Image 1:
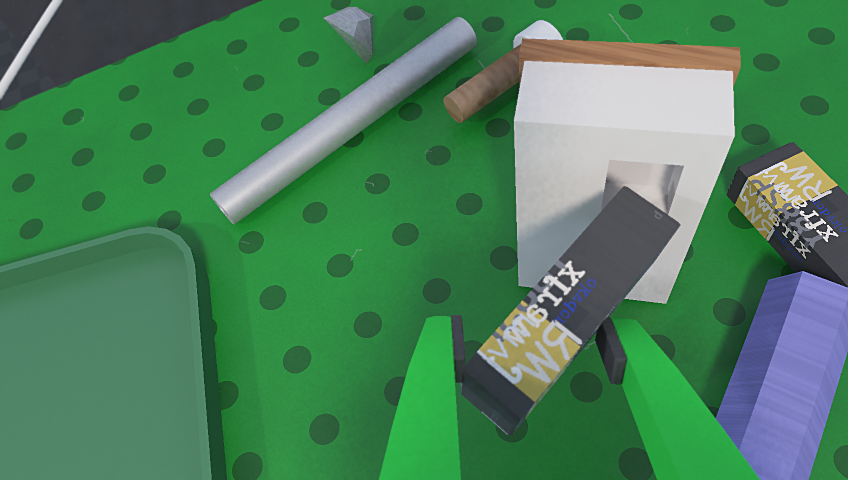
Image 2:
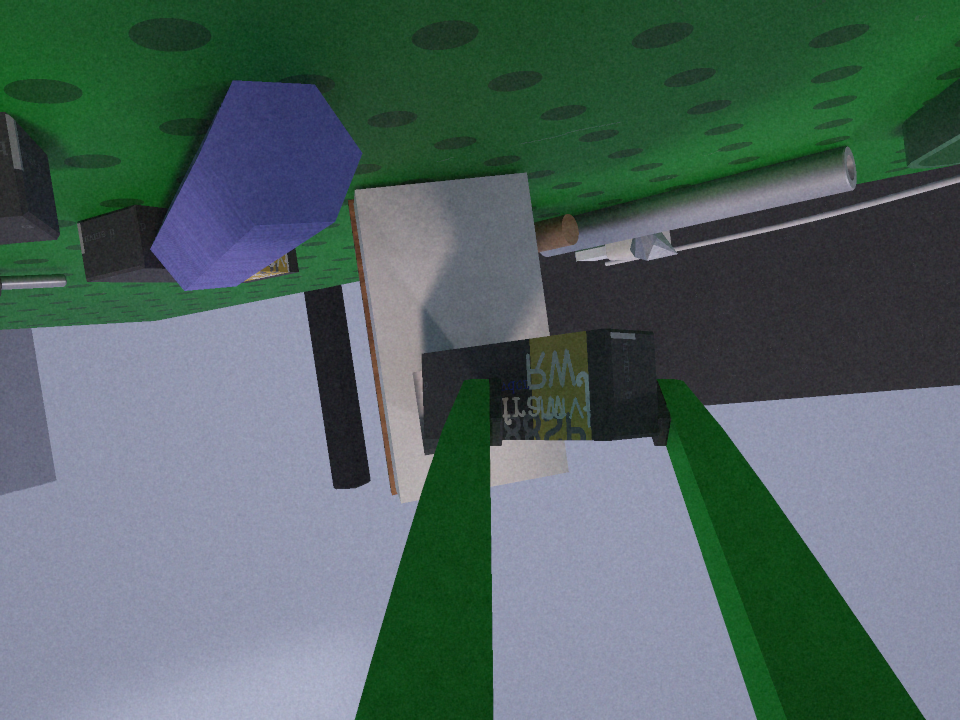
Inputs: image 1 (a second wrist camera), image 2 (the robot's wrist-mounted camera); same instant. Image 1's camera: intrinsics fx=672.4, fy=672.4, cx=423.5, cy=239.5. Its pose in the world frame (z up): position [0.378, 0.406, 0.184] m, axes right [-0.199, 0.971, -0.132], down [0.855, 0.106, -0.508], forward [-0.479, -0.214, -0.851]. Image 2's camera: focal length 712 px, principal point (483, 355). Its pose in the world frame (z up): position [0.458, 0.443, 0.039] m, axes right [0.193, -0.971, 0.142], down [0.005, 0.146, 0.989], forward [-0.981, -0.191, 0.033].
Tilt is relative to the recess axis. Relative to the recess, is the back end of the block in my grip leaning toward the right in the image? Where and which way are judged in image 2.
Yes
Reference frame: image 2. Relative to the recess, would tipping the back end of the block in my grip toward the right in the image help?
No
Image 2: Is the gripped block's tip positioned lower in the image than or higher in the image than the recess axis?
Higher
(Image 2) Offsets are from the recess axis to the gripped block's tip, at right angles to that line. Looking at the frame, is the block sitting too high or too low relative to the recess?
Too high
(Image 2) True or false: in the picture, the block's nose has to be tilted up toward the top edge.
True
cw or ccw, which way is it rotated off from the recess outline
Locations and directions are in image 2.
cw
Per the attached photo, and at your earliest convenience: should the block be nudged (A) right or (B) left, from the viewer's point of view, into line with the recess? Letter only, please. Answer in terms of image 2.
A
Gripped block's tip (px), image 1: (641, 223)
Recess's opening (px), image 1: (639, 190)
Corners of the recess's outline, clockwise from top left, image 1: (609, 159), (684, 165), (667, 217), (600, 211)
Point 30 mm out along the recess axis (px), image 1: (632, 312)
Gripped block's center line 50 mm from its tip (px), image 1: (498, 391)
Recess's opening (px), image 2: (449, 409)
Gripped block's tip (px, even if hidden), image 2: (445, 395)
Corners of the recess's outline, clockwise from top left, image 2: (412, 372), (473, 363), (485, 444), (424, 455)
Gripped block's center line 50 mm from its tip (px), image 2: (617, 384)
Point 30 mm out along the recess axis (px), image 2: (471, 420)
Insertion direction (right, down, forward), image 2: [-0.19, -0.01, 0.98]
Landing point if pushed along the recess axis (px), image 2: (441, 394)
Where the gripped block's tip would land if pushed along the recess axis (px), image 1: (643, 200)
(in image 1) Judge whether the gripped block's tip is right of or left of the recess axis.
Right
